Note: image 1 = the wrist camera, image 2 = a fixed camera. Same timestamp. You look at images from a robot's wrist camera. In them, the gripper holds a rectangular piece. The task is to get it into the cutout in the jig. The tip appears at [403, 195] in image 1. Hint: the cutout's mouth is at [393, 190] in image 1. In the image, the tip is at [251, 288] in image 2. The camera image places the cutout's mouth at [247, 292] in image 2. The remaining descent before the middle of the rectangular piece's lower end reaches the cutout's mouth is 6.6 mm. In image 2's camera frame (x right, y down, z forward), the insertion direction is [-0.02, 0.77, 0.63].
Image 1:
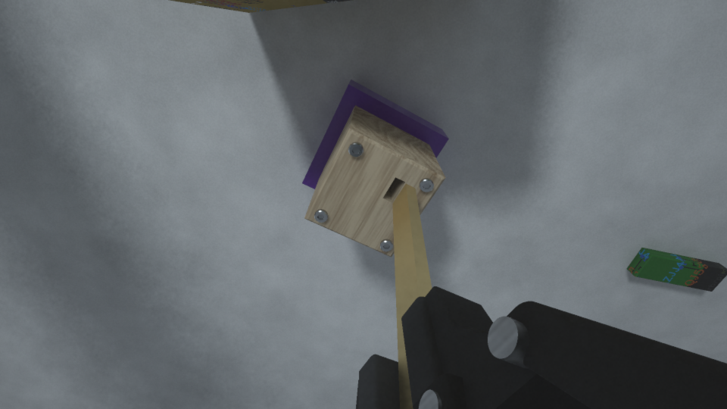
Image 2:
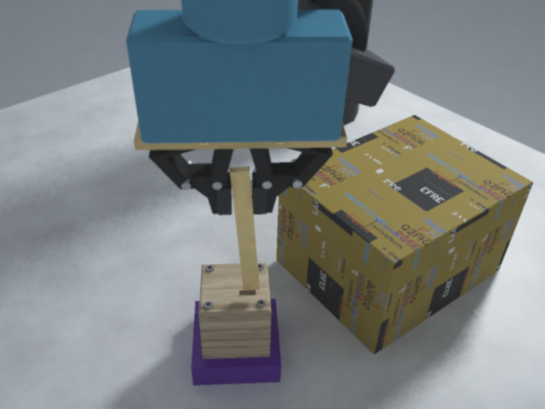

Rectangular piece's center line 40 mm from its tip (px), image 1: [410, 269]
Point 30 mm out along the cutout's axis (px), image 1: [399, 231]
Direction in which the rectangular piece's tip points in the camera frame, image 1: [0.06, -0.51, 0.86]
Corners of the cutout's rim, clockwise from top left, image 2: [239, 290], [255, 289], [256, 295], [239, 295]
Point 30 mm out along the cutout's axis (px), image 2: [247, 257]
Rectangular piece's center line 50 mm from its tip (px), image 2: [245, 225]
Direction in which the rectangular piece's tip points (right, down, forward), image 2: [0.04, 0.77, 0.64]
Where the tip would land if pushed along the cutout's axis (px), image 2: [251, 295]
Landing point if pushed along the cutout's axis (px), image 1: [402, 188]

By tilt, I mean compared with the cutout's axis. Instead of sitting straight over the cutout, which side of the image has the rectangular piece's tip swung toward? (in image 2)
Right

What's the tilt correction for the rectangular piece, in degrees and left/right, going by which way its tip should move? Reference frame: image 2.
4° left

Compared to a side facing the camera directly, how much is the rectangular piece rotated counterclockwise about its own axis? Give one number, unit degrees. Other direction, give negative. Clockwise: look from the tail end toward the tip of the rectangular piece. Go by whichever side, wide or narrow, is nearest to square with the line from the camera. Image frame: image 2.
-2

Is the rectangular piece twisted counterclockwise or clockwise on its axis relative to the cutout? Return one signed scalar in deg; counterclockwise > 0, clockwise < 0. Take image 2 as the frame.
0

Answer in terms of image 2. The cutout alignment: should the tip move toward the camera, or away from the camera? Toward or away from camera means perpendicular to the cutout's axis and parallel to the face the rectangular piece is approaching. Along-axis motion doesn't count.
Away

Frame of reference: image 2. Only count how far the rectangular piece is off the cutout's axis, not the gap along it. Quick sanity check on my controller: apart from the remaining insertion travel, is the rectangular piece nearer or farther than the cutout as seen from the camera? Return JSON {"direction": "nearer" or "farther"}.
{"direction": "nearer"}

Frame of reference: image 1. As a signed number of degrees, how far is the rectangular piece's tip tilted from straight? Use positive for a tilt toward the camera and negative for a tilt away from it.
+3°

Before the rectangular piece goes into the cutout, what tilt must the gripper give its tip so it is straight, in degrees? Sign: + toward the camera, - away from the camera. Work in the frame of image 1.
-3°
